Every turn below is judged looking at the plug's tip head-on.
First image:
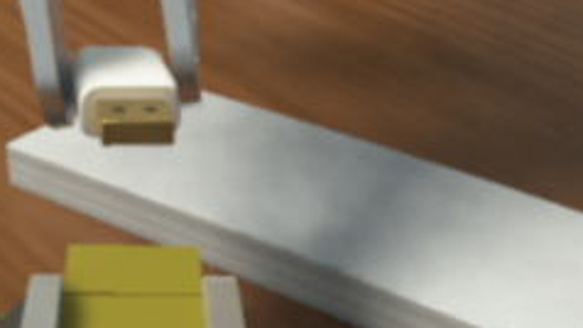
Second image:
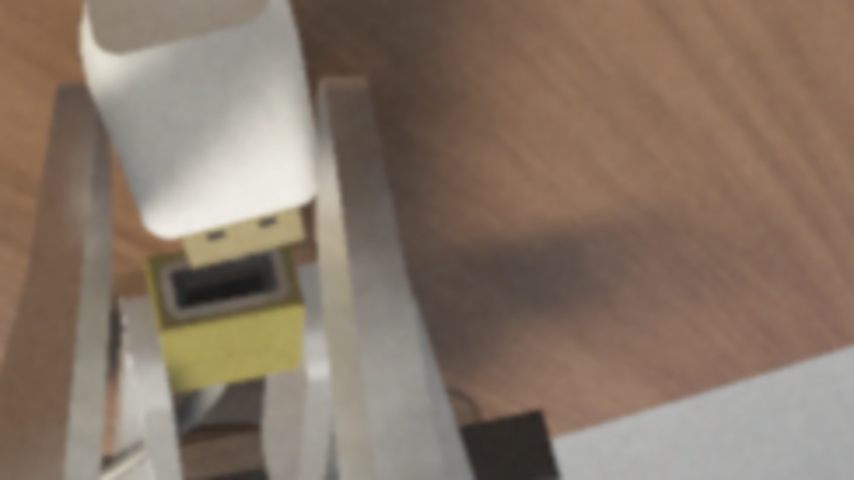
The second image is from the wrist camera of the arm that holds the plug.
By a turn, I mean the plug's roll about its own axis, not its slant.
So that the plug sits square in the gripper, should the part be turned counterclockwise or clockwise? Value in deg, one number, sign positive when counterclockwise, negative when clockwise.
11

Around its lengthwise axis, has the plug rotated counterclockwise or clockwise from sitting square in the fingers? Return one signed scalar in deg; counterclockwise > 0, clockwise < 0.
-11

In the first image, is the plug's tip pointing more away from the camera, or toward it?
toward
